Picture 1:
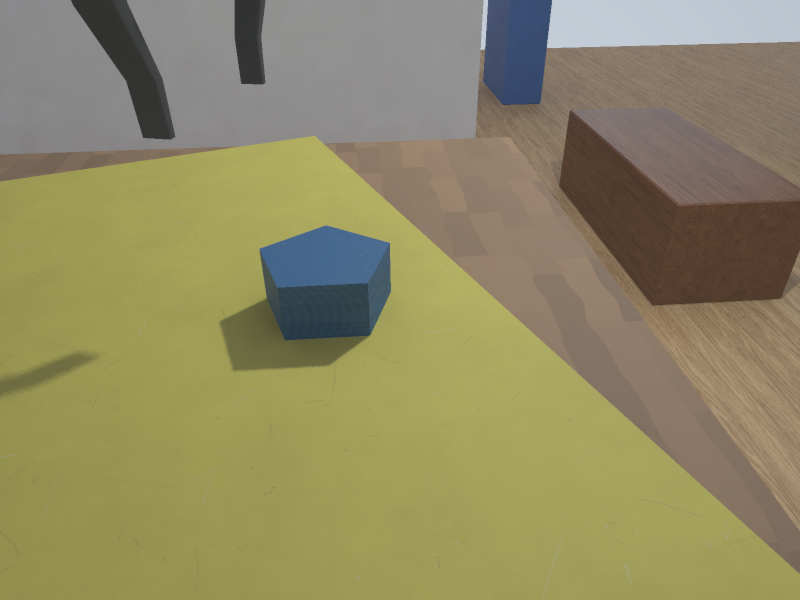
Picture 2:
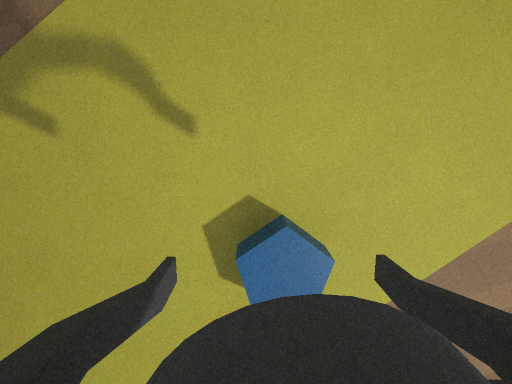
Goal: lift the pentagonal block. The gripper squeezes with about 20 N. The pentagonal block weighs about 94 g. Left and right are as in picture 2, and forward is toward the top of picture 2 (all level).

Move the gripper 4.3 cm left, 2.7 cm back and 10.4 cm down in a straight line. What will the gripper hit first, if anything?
The pentagonal block
